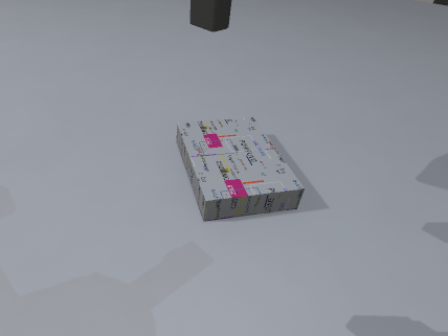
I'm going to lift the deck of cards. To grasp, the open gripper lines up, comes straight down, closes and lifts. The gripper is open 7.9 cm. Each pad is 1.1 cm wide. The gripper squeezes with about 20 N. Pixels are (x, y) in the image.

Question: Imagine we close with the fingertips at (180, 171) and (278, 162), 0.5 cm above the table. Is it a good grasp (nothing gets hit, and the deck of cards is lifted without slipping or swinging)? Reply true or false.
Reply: true
